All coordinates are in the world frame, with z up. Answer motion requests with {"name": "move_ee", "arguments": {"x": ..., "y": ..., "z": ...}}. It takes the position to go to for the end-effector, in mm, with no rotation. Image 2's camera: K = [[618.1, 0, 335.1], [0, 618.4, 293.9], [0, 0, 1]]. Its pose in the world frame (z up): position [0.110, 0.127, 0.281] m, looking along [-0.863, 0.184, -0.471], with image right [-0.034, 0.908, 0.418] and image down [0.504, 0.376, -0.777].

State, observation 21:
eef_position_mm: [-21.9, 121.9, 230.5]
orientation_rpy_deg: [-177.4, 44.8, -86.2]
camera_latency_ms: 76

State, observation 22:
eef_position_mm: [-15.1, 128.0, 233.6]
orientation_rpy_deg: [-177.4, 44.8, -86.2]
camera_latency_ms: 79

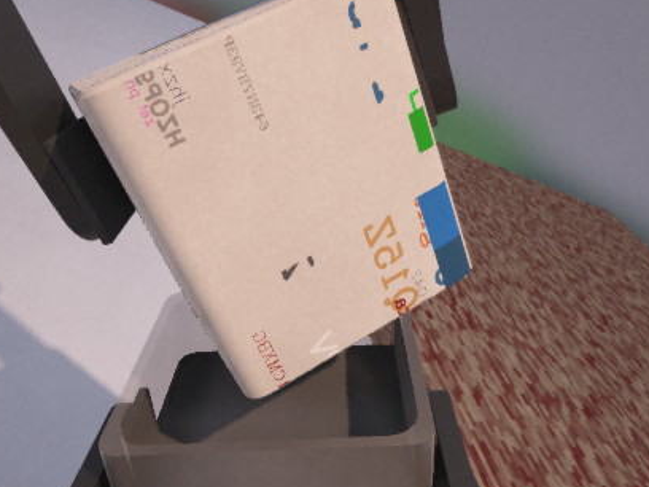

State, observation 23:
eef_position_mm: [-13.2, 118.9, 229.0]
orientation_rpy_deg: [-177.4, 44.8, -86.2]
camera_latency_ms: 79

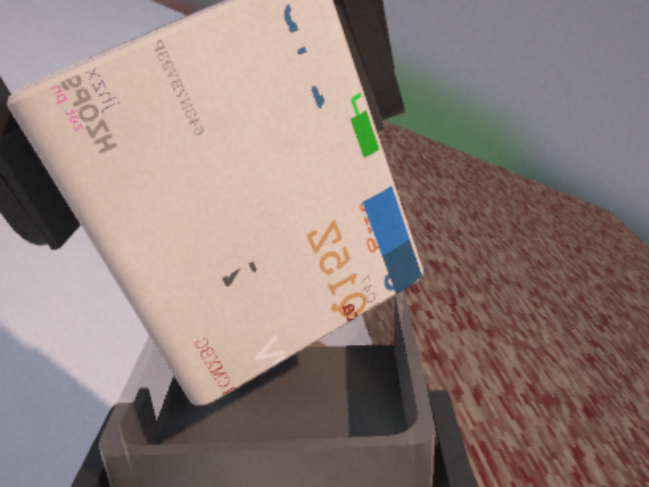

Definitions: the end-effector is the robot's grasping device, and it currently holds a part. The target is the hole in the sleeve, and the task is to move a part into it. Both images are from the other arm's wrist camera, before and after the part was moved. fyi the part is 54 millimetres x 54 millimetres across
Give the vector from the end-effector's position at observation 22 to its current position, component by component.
[1.9, -9.1, -4.6]
